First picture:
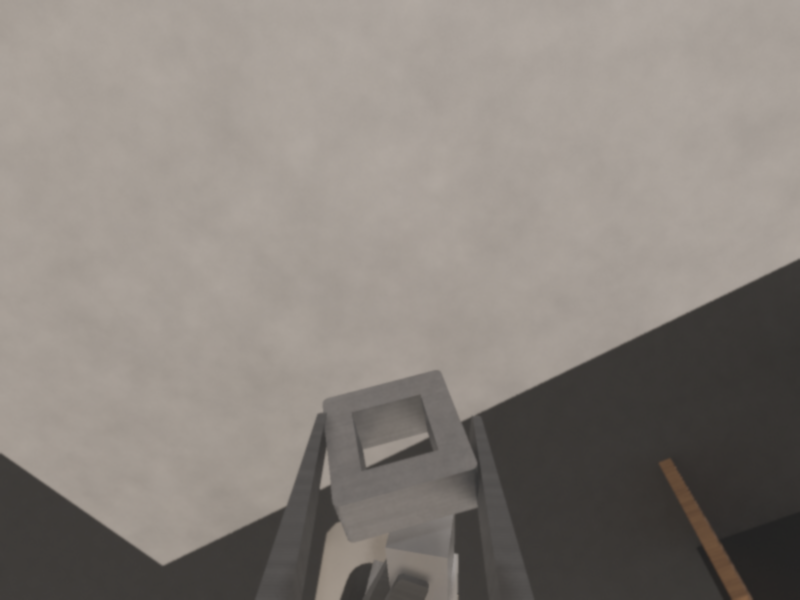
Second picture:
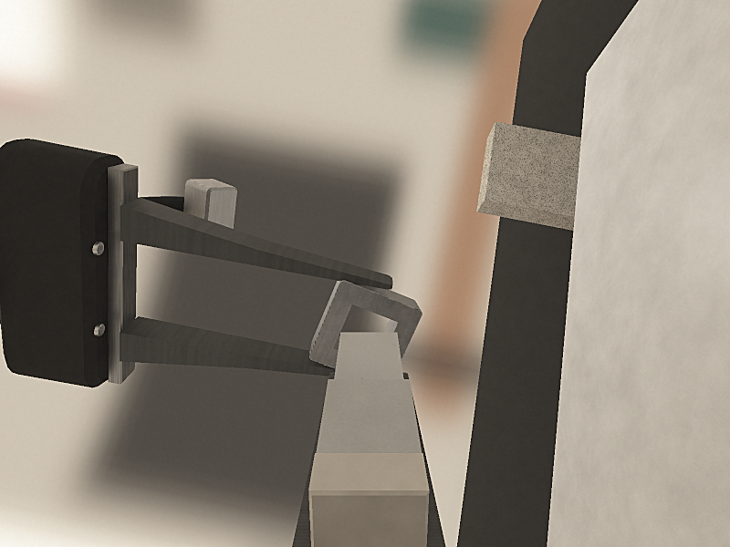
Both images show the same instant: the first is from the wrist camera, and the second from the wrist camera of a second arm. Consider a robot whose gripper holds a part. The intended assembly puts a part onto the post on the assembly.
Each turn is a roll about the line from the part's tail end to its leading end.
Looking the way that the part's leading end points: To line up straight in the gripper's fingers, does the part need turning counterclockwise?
no
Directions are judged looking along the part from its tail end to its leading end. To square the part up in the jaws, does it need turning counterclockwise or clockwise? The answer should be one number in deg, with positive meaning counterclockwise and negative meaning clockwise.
-12
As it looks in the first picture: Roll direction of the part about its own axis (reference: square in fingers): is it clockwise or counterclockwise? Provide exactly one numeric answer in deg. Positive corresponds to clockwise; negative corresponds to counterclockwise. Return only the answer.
-12
